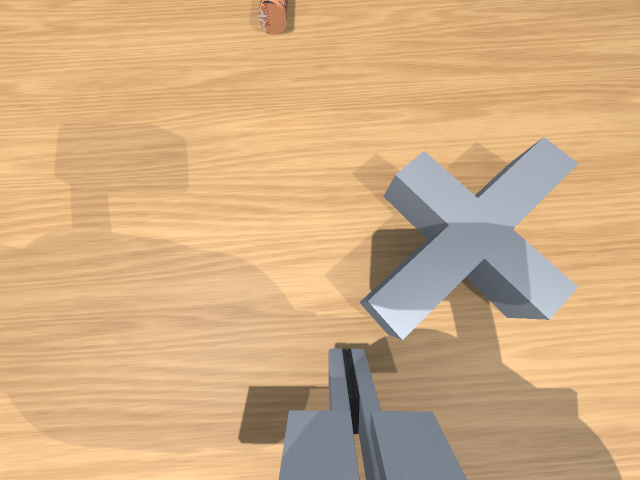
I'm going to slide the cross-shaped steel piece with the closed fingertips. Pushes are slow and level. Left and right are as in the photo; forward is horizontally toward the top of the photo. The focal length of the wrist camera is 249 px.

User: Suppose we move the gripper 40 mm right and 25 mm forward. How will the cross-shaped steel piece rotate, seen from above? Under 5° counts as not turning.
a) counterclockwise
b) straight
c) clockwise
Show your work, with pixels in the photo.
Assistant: The push goes from [346, 363] to [438, 298].
In the photo, it goes mostly right.
The center of mass is at [466, 234]. Projected to the push's height, it's at [458, 238].
The push's line passes below the center of mass.
Pushing right, below the center of mass, turns it counterclockwise.
Answer: a

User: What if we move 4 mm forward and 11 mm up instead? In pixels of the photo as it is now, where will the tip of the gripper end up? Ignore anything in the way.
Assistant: [348, 358]

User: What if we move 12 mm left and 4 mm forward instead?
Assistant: [316, 352]
